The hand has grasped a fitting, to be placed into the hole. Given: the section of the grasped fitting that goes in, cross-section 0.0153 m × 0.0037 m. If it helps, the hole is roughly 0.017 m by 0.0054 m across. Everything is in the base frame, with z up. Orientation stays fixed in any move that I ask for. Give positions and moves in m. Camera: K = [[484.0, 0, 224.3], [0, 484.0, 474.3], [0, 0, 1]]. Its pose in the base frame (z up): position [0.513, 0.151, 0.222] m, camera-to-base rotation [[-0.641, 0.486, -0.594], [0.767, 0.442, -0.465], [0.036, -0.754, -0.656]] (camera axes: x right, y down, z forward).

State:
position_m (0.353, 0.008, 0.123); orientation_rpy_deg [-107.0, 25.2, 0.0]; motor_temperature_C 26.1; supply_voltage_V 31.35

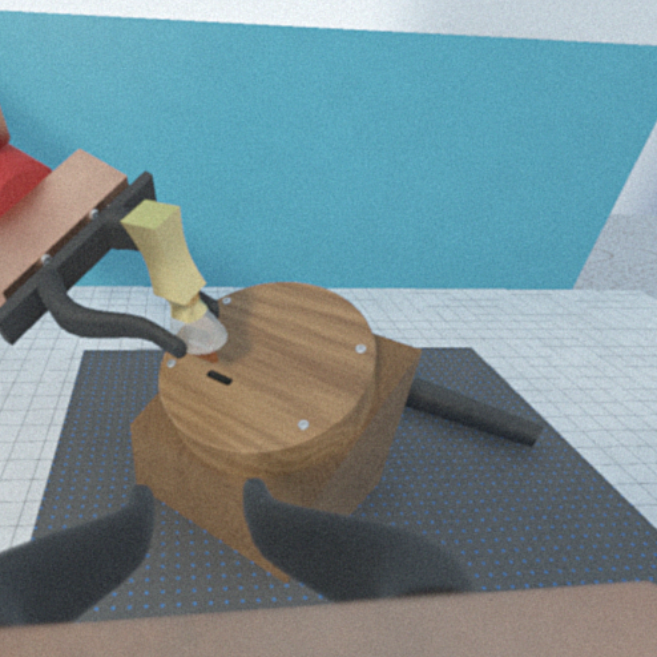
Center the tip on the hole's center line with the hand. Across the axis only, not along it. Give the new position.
(0.350, 0.008, 0.124)
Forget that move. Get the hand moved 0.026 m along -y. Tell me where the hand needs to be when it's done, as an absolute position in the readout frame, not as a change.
(0.353, -0.018, 0.123)
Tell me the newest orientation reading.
[-107.0, 25.2, 0.0]
